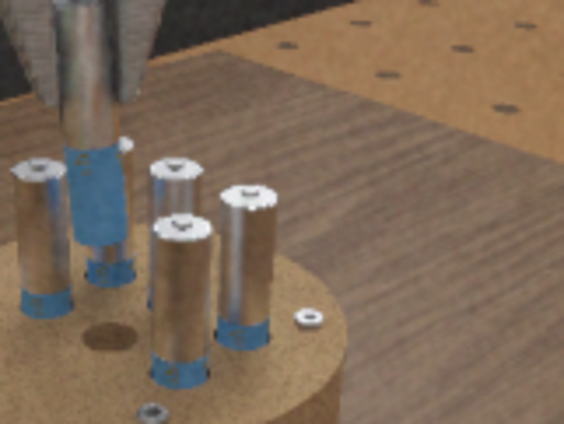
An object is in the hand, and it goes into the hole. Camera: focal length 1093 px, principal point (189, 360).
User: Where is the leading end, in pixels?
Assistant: (101, 237)
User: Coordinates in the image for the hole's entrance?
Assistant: (110, 337)
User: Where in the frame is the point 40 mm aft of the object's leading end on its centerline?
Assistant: (79, 23)
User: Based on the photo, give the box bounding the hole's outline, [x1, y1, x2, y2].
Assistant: [81, 322, 138, 352]
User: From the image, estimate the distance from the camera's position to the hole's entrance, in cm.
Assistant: 21.9 cm
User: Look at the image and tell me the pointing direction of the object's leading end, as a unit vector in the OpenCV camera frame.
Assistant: [0.06, 0.88, 0.47]
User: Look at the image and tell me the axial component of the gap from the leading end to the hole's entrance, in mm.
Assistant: 20.6 mm
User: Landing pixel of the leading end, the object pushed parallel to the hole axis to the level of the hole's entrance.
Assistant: (104, 329)
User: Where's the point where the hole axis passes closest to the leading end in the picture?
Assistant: (108, 244)
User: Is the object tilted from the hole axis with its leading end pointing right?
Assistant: yes
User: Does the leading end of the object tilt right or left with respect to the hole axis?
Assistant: right
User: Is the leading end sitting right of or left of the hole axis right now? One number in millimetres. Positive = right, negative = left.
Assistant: -1.2
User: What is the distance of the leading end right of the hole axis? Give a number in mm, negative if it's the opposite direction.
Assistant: -1.2
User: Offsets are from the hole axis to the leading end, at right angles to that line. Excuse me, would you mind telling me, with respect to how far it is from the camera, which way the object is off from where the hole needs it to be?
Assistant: Too far from the camera
